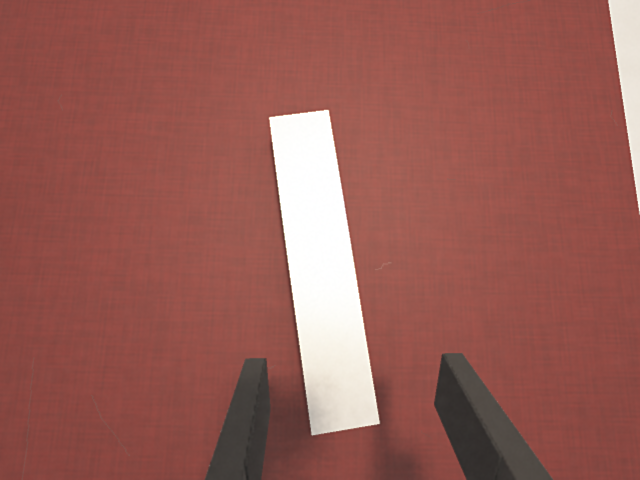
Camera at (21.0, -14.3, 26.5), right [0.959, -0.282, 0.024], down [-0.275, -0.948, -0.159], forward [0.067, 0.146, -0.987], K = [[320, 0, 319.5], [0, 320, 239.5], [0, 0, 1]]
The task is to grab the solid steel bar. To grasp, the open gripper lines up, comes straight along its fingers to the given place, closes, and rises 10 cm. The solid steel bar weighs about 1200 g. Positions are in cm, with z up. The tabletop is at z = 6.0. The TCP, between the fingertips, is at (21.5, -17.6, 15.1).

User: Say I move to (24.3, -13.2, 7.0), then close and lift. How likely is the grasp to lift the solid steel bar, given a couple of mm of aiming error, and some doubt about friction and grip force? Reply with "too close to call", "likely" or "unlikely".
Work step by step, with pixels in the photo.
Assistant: Open fingertips: (313, 258) and (405, 257)
Their height above the table: 1.0 cm
Way in: a finger hits the solid steel bar at (312, 293).
Answer: unlikely
